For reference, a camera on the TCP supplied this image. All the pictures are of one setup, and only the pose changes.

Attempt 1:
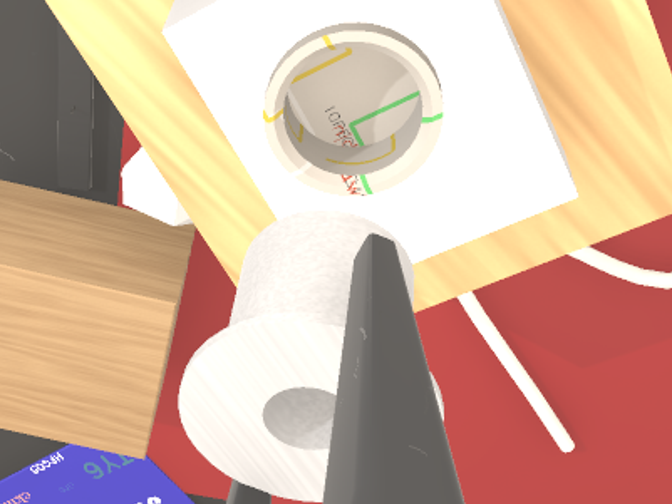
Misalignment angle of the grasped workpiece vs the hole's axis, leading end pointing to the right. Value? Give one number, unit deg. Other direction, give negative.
3.0

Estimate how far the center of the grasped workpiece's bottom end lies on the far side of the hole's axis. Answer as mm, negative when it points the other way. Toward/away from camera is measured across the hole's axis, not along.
-1.4

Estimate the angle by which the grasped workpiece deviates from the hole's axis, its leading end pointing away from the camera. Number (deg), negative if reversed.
-6.7

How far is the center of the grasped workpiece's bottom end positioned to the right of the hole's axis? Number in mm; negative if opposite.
-3.5
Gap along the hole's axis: 67.2 mm

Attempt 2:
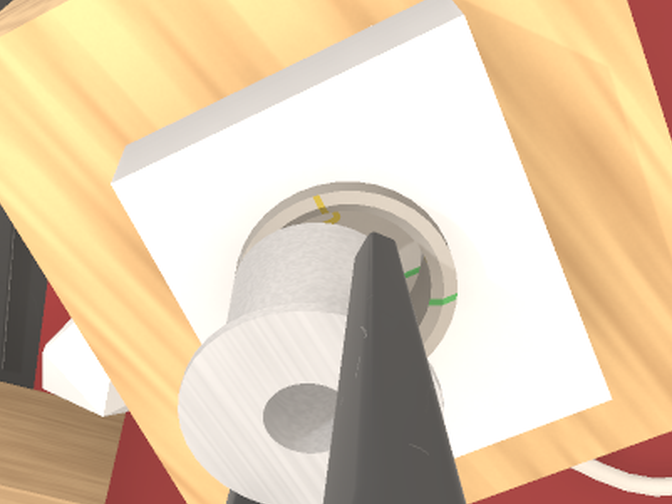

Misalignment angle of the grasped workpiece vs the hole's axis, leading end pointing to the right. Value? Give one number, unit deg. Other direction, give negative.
5.4

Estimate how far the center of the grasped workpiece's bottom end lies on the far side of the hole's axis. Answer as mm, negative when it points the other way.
-2.7

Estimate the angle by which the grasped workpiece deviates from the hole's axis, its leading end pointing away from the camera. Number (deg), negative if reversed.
-8.8

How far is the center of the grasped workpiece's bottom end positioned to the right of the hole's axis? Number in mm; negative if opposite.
-4.9
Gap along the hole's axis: 3.9 mm

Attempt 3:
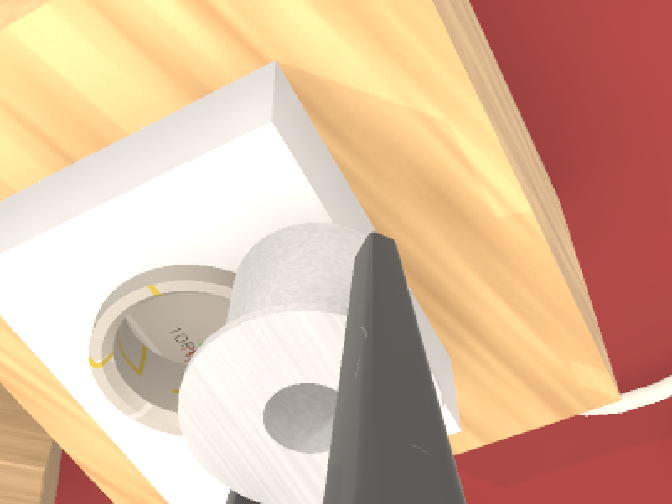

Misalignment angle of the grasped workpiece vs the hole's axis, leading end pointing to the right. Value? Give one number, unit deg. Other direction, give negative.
2.5

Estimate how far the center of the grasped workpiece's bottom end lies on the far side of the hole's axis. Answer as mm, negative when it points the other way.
-20.4

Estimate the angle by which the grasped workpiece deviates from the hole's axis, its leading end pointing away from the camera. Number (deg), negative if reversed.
3.2

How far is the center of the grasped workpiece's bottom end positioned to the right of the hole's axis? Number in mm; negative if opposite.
21.8
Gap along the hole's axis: 2.6 mm

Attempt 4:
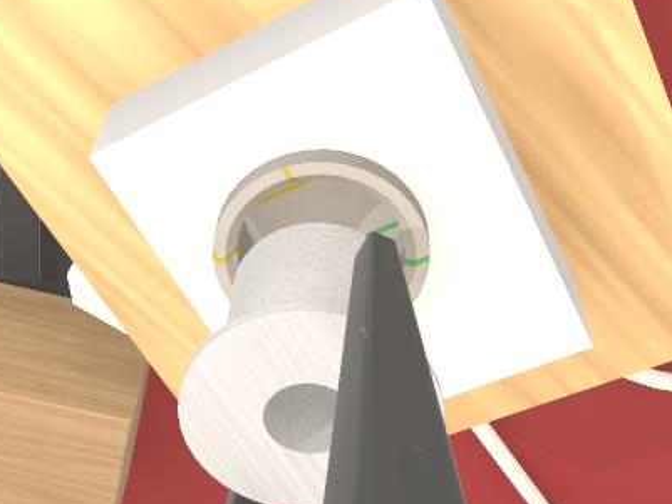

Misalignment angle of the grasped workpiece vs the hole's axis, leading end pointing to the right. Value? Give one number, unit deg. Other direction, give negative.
0.0

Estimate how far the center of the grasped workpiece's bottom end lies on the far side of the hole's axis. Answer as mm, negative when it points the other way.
0.0

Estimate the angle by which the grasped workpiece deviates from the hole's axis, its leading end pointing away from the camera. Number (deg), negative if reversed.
0.0

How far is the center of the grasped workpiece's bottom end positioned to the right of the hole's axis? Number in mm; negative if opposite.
0.0
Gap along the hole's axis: 11.9 mm

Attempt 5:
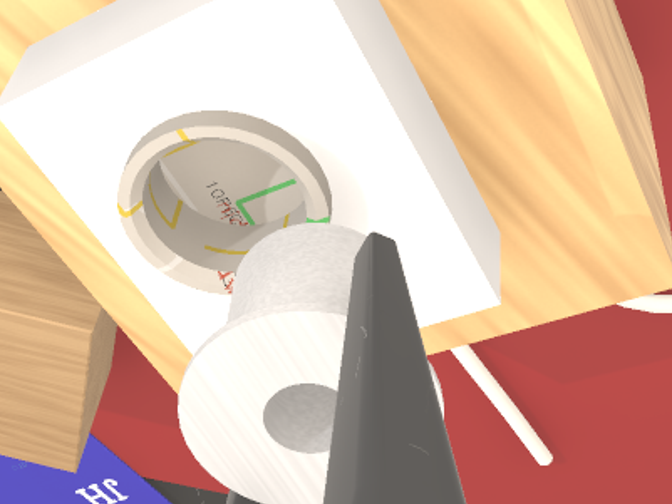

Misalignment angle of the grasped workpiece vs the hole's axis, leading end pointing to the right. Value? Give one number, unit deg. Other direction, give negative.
-2.3

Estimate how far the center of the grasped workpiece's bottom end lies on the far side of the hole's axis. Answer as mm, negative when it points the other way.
0.2

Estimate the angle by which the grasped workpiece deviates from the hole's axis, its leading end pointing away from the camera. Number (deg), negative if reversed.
9.0

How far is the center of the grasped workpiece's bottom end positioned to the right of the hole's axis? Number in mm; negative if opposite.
19.8
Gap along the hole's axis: 15.4 mm

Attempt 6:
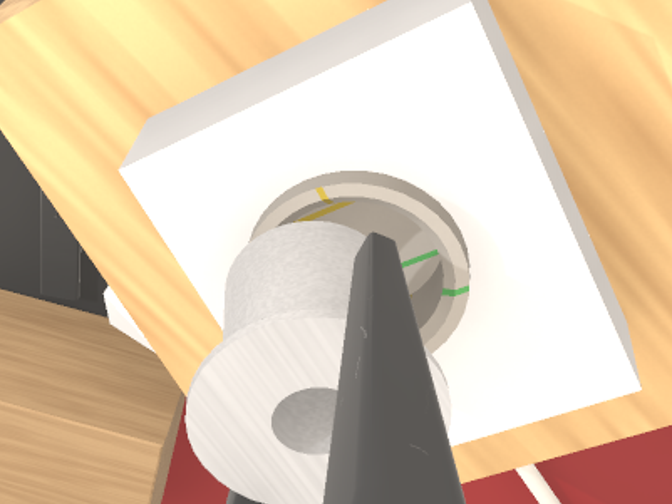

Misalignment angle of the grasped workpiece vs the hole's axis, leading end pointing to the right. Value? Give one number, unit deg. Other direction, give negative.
-8.8

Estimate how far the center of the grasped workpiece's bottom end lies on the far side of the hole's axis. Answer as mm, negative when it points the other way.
0.9

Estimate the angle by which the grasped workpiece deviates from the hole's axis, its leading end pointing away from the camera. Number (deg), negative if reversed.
-2.9

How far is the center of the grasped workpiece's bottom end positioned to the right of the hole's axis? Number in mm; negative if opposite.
-7.3
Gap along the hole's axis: 3.2 mm
